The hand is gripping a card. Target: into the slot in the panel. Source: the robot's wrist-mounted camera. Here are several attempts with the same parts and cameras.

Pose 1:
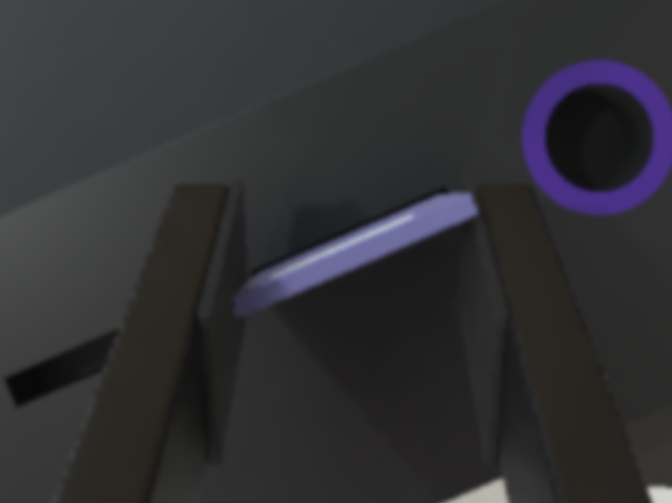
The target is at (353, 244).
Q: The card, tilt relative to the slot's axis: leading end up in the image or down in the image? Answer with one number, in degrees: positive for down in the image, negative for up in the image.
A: 0

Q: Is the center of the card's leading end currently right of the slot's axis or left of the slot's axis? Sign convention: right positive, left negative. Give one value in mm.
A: -0.1

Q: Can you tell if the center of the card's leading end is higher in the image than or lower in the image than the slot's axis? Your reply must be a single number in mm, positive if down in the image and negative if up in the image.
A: -0.2

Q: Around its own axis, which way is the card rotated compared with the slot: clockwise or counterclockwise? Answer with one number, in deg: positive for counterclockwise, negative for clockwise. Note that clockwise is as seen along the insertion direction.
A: 0
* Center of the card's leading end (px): (352, 242)
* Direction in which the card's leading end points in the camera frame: [0.00, 0.00, 1.00]

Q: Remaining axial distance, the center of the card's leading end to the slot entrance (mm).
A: Can't tell exactly from nearly end-on: probably 0 to 5 mm. A look from the side would settle it.

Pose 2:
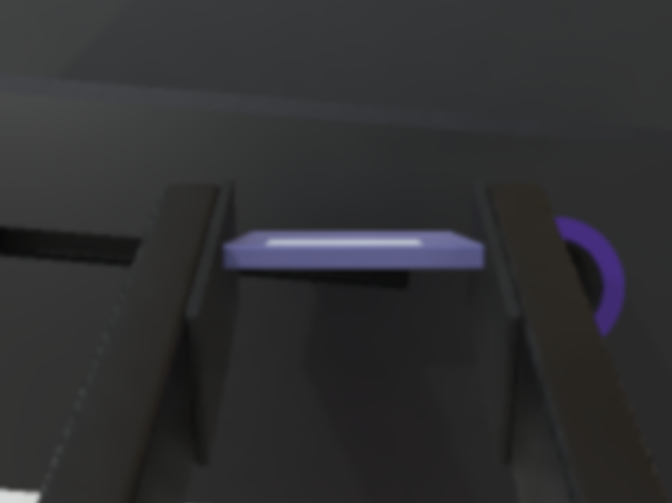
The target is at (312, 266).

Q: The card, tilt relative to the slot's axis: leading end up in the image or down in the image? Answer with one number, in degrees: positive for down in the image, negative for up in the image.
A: -1

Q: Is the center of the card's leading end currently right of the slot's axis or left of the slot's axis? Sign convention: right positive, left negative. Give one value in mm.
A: 5.3

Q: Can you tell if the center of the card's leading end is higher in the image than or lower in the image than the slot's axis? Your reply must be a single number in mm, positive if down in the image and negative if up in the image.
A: -4.0

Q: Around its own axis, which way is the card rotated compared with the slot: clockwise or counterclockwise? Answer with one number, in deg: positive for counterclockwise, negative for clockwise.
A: 5
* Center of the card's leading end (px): (351, 240)
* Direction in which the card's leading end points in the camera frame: [-0.01, -0.01, 1.00]

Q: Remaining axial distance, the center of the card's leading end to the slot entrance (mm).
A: Can't tell exactly from nearly end-on: probably 4 to 19 mm. A look from the side would settle it.

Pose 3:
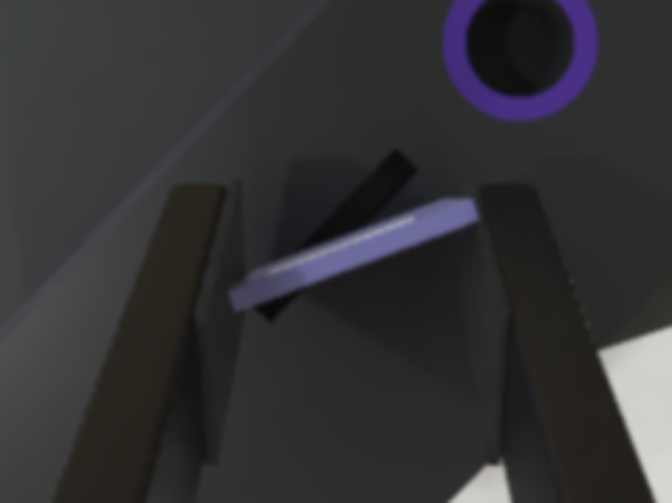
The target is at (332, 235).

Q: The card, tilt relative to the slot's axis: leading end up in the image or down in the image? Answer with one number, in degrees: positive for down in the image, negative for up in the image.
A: 3

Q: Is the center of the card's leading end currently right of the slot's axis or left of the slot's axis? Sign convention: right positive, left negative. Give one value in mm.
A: 2.4

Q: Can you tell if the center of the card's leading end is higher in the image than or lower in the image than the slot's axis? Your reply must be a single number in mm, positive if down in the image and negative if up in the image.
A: 0.8

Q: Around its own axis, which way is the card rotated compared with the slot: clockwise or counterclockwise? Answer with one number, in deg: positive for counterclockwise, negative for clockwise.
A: -25
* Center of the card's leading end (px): (352, 242)
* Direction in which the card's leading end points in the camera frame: [0.00, 0.00, 1.00]

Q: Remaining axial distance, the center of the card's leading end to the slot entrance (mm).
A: Can't tell exactly from nearly end-on: probably 0 to 5 mm. A look from the side would settle it.

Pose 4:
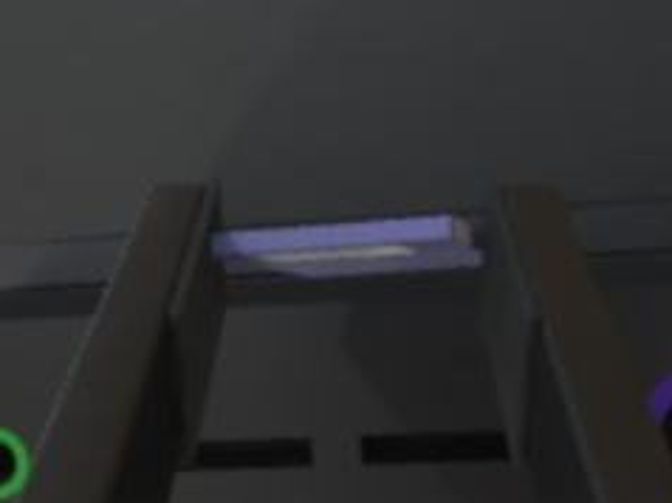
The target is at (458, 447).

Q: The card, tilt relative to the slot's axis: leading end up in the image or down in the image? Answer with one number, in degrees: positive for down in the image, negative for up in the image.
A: 7

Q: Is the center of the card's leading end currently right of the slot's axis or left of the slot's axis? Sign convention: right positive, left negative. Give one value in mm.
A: -5.7

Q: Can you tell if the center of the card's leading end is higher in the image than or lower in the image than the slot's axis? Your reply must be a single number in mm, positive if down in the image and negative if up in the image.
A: -25.2

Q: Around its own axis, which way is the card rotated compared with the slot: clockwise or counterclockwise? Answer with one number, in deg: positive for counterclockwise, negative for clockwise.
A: 0
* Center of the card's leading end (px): (405, 261)
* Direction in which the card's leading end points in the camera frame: [0.28, 0.12, 0.95]

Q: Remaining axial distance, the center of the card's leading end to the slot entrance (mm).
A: Can't tell exactly from nearly end-on: probably 3 to 19 mm. A look from the side would settle it.

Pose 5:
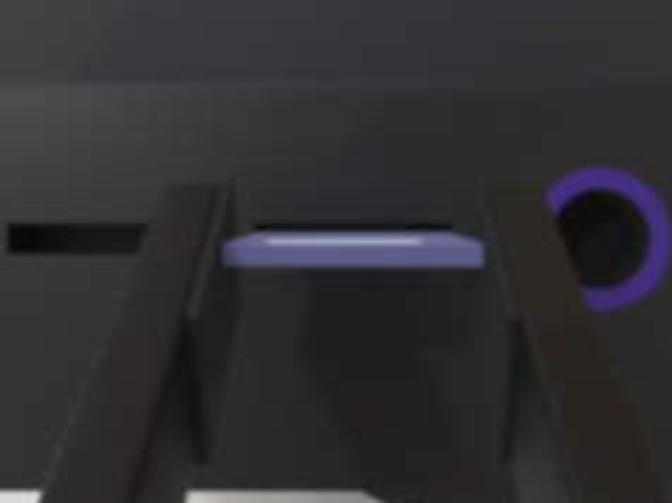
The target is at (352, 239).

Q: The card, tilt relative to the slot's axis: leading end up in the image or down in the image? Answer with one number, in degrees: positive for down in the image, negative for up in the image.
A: 0

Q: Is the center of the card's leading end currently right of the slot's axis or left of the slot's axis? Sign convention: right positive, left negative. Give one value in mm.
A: 0.0

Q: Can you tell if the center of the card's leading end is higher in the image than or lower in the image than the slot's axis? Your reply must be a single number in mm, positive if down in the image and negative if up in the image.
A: 0.0

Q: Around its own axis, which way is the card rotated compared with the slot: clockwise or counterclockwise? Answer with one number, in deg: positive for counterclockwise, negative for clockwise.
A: 0
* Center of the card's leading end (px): (352, 242)
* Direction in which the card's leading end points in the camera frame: [0.00, 0.00, 1.00]

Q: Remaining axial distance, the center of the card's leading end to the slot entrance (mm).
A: Can't tell exactly from nearly end-on: probably 2 to 17 mm. A look from the side would settle it.

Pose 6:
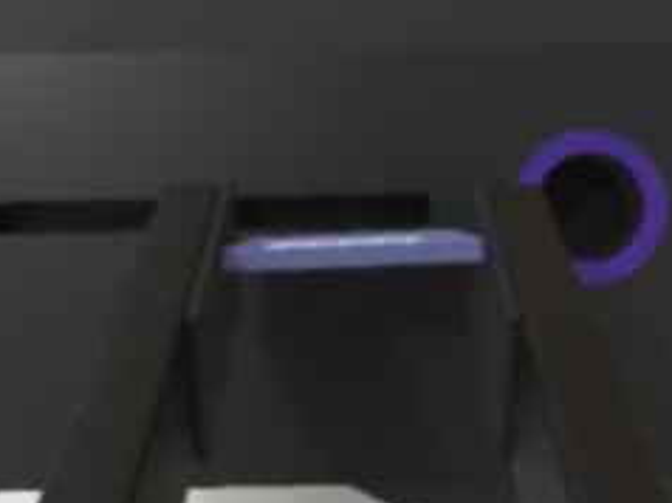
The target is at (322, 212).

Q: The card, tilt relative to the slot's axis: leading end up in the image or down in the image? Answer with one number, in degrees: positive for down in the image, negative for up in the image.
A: 0

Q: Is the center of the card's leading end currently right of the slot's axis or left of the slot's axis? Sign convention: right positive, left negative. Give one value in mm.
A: 3.7

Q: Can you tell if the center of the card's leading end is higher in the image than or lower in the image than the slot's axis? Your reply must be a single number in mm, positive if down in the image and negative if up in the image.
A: 3.7

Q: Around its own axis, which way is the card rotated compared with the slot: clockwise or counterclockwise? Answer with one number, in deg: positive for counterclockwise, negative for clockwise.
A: 1
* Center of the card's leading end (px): (352, 242)
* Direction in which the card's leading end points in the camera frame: [0.00, 0.00, 1.00]

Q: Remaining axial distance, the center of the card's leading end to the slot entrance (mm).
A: Can't tell exactly from nearly end-on: probably 0 to 5 mm. A look from the side would settle it.

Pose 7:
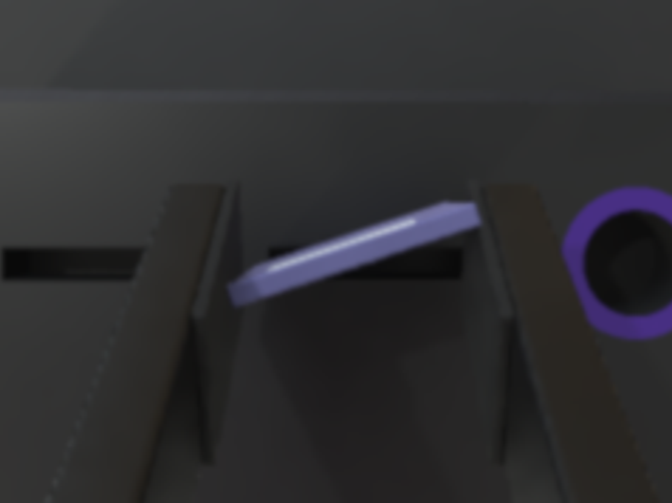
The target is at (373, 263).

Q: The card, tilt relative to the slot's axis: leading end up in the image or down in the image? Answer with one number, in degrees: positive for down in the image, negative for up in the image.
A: 0

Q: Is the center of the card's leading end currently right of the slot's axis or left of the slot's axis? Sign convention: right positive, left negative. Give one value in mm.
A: -2.6

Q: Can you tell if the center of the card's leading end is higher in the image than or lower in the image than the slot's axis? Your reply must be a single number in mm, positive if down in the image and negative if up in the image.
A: -2.7

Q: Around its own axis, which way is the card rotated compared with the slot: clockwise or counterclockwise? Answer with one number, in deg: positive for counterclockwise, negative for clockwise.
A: 19
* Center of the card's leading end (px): (353, 242)
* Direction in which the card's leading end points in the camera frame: [0.00, 0.00, 1.00]

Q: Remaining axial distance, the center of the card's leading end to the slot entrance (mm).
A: Can't tell exactly from nearly end-on: probably 0 to 7 mm. A look from the side would settle it.

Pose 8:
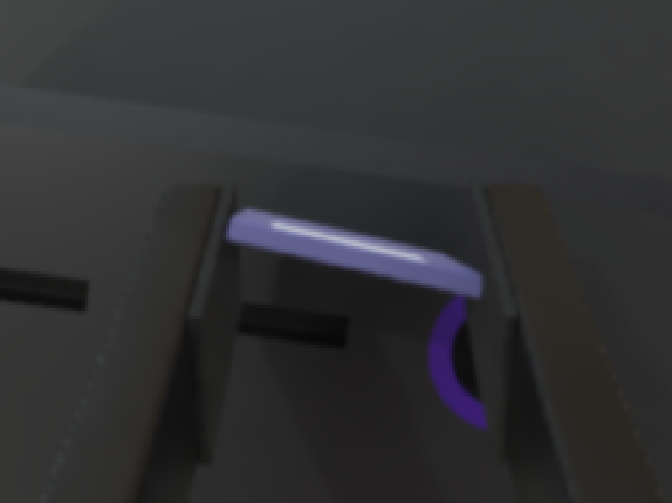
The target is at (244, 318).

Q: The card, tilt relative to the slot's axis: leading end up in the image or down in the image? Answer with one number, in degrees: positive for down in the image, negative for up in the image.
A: -1

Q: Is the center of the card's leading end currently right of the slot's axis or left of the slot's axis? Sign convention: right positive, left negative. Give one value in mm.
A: 12.2

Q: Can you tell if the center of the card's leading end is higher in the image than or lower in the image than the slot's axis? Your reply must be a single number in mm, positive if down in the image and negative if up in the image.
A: -9.8

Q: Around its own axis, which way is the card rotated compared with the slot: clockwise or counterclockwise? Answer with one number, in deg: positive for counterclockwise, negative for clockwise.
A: -5
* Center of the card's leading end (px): (342, 239)
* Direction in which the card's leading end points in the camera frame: [-0.05, -0.01, 1.00]

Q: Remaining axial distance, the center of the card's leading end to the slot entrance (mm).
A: Can't tell exactly from nearly end-on: probably 0 to 8 mm. A look from the side would settle it.
